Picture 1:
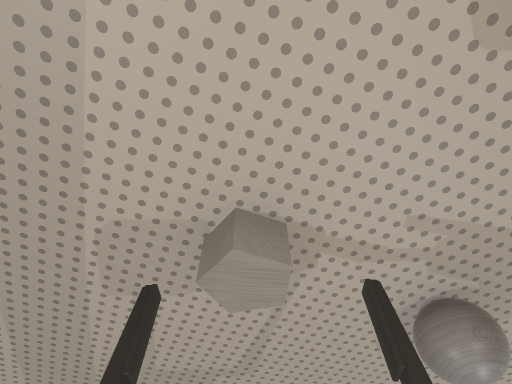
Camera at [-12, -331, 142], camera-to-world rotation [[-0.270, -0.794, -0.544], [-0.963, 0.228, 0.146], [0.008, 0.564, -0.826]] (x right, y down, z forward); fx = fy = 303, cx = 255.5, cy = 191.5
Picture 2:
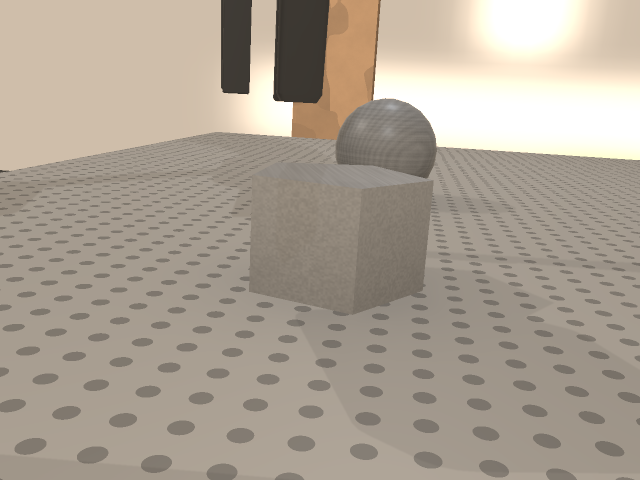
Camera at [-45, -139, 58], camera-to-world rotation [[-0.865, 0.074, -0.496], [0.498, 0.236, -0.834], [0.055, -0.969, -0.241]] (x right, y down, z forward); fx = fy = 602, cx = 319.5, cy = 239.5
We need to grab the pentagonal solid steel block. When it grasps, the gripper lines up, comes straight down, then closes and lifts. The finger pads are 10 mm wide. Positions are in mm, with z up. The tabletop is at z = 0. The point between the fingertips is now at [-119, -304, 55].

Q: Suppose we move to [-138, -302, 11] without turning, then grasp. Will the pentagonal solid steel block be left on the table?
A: No.

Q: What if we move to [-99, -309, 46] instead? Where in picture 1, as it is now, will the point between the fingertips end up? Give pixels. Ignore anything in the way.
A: [259, 237]

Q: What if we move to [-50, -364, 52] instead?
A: [395, 97]

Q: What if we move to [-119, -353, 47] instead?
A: [369, 253]

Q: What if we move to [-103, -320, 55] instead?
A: [290, 254]

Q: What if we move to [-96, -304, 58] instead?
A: [245, 257]

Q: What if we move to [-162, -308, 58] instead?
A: [291, 344]

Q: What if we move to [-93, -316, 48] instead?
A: [272, 226]
